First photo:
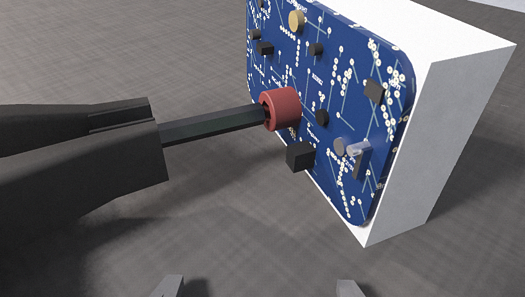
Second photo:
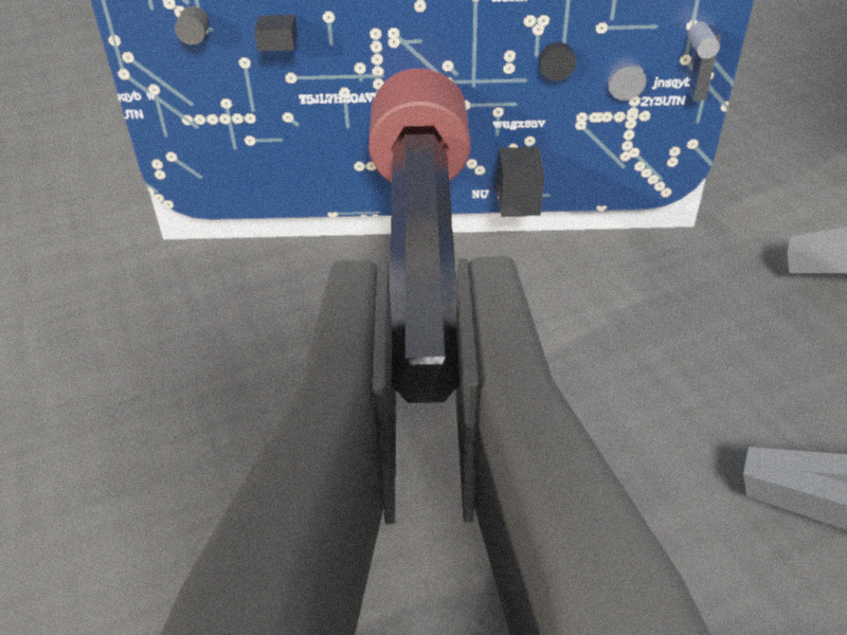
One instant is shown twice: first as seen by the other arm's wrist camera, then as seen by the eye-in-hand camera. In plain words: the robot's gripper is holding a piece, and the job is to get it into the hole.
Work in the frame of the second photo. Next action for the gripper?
It's lined up and straight, so slide it straight in.
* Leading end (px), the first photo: (262,112)
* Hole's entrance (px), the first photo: (266,112)
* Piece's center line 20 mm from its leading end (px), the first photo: (211,124)
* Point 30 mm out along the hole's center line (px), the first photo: (188,129)
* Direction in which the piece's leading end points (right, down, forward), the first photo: [0.92, -0.24, 0.32]
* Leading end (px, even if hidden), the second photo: (419,154)
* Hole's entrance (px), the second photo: (419,148)
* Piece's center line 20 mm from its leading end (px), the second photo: (421,231)
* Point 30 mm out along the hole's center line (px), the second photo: (421,271)
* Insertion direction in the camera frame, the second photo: [-0.01, -0.67, 0.74]
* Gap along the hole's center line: 2 mm
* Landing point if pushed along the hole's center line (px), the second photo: (419,149)
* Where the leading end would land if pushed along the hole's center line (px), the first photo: (266,112)

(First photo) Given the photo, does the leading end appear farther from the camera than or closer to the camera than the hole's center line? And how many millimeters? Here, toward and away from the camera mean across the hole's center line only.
0 mm
